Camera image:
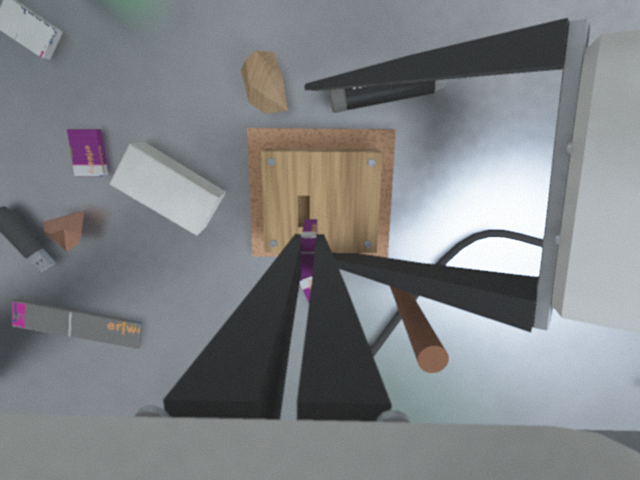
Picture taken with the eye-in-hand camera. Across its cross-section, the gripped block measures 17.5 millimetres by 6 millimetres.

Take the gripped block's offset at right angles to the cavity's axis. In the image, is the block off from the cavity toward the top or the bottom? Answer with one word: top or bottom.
bottom
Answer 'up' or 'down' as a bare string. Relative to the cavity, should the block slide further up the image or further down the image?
up
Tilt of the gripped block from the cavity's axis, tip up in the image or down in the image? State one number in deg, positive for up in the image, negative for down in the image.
1
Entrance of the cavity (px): (303,211)
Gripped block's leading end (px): (311,236)
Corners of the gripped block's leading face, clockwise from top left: (304,218), (317,219), (317,254), (304,254)
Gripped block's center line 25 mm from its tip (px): (308,254)
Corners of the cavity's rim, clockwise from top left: (297,195), (309,195), (309,227), (297,227)
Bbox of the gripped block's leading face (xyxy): [304, 218, 317, 254]
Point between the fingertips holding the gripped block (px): (309,248)
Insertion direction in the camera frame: [0.00, -0.29, 0.96]
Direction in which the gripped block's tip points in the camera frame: [0.02, -0.30, 0.95]
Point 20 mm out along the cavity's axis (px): (302,220)
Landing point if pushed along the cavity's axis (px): (312,217)
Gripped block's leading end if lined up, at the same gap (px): (300,230)
